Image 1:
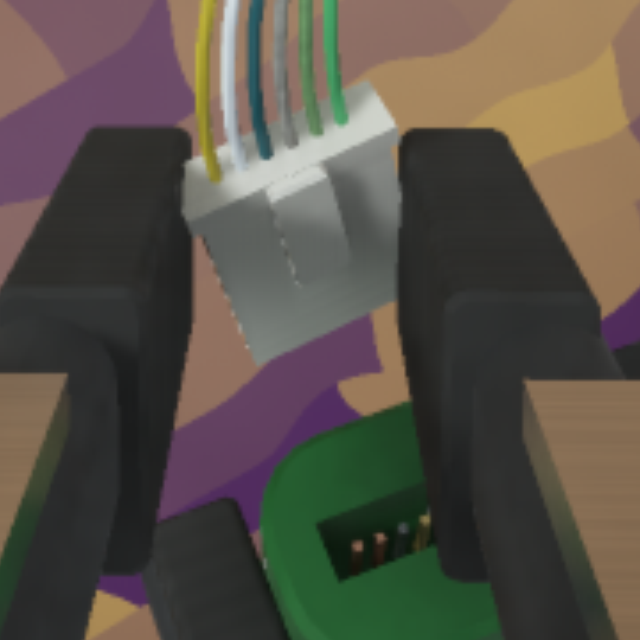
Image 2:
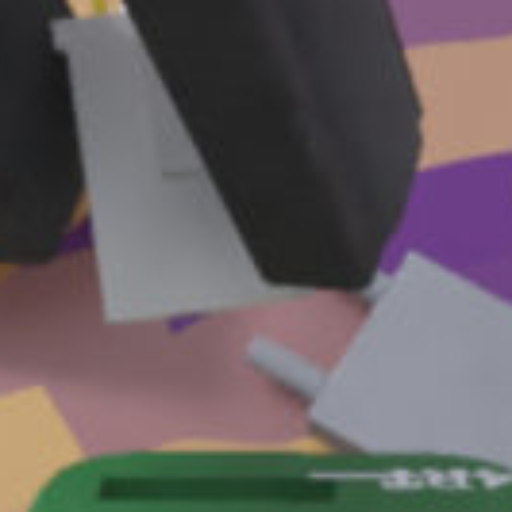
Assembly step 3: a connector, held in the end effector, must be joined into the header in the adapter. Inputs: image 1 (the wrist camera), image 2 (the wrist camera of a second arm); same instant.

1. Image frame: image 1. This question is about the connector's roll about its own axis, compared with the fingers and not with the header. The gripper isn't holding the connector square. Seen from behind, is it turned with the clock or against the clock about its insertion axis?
It's turned against the clock.

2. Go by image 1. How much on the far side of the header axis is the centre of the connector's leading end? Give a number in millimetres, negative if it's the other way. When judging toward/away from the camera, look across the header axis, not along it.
+13.2

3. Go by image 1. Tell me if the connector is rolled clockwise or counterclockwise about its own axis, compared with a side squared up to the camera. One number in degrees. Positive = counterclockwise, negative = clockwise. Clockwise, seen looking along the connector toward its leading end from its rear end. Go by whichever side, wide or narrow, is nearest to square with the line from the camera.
+9

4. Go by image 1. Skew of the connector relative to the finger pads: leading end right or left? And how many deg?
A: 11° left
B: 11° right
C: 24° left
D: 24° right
B

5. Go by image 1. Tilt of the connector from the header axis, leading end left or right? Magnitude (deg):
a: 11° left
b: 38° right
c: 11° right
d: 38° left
c

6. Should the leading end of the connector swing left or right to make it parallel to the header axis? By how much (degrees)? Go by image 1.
11° left

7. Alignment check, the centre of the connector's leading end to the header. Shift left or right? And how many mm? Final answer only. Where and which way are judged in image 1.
8.7 mm right

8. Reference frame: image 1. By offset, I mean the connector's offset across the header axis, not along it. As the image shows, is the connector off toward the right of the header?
No

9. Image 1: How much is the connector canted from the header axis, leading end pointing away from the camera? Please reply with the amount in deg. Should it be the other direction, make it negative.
-3
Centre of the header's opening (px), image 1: (415, 518)
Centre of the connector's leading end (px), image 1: (329, 307)
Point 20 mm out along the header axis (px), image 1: (433, 420)
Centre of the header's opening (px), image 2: (218, 489)
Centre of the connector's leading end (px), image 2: (211, 310)
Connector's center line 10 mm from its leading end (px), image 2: (192, 174)
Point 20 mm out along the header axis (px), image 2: (217, 186)
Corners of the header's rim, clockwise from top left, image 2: (104, 476), (336, 478), (337, 501), (95, 499)
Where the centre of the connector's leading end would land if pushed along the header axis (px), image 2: (211, 424)
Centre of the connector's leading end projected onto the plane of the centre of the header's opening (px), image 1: (327, 352)

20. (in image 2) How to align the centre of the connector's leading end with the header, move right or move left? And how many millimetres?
0.4 mm right

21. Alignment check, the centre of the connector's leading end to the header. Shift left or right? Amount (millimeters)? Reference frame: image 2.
0.4 mm right

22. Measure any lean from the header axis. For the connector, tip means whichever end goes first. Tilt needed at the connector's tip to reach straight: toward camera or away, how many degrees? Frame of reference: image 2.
Away, 9°

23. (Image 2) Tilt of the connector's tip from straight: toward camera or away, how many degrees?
Toward, 9°
